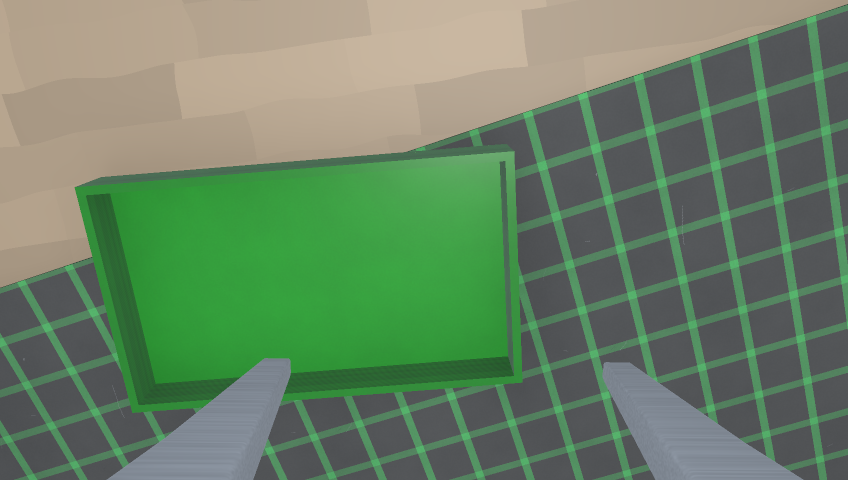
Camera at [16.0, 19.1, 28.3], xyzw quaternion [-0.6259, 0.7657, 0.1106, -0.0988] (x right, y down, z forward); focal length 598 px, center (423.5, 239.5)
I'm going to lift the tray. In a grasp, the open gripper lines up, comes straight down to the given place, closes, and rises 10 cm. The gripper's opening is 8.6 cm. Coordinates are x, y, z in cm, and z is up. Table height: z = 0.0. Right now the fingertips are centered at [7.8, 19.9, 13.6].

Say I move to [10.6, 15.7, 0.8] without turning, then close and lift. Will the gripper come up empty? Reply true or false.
true

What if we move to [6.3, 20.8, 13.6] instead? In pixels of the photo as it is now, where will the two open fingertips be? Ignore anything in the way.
[273, 418] and [577, 421]

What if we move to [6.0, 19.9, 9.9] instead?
[326, 360] and [576, 362]

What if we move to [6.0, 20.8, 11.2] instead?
[293, 382] and [559, 385]

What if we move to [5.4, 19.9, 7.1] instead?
[340, 337] and [560, 339]
